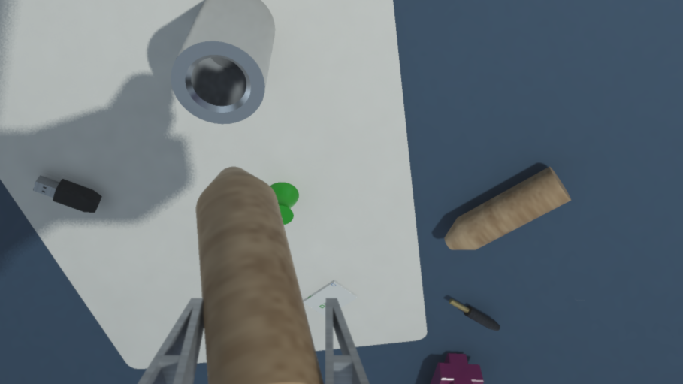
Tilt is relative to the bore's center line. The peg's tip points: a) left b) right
a
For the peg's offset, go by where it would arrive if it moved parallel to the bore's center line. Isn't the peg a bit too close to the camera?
Yes
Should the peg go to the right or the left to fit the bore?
It should go to the left.
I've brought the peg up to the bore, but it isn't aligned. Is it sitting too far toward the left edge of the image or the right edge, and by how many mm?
The right edge, 13.0 mm
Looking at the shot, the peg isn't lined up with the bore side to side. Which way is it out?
Right
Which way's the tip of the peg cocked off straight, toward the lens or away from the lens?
Away
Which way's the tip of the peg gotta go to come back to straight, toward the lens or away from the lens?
Toward
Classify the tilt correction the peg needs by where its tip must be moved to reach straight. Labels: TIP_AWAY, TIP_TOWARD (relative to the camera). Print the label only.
TIP_TOWARD
